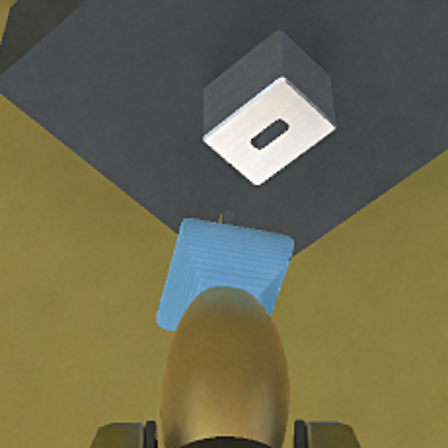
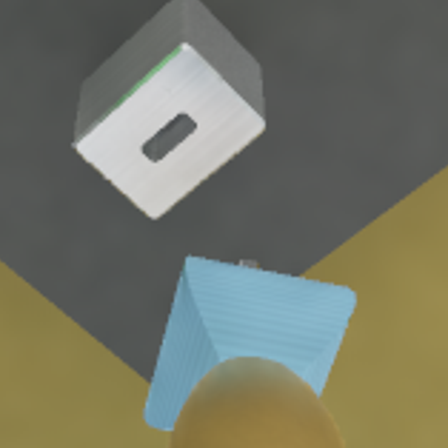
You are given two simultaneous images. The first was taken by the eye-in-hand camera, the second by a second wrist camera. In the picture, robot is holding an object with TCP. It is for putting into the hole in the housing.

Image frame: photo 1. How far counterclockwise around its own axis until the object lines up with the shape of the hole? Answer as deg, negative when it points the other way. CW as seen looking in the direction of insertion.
-34

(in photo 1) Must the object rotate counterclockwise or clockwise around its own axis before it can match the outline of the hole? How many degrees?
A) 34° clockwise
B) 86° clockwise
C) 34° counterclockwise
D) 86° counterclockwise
A

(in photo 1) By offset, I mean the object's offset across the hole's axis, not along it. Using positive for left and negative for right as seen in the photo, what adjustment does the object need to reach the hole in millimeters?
-7.2 mm

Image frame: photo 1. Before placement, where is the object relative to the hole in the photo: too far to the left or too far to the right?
It's too far to the left.

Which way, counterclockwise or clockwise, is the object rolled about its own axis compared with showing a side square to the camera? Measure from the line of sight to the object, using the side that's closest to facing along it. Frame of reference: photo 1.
Clockwise

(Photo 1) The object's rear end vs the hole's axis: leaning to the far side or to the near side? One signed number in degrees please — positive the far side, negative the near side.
0

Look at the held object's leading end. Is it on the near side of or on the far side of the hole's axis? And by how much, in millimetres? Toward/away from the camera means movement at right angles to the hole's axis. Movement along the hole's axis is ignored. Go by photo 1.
Near side, 2.2 mm

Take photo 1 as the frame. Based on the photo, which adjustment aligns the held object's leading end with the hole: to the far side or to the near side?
Far side
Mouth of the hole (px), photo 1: (269, 134)
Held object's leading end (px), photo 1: (223, 227)
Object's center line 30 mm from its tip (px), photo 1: (224, 388)
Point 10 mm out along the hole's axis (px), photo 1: (271, 173)
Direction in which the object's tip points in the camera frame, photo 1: [-0.01, -0.59, 0.81]
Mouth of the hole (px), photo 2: (168, 137)
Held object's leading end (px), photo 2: (242, 284)
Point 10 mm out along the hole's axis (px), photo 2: (167, 185)
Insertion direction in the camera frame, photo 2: [0.00, -0.68, 0.74]
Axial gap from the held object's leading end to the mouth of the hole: 24.7 mm
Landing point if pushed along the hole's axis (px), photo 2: (236, 154)
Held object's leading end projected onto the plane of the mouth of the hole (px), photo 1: (222, 124)
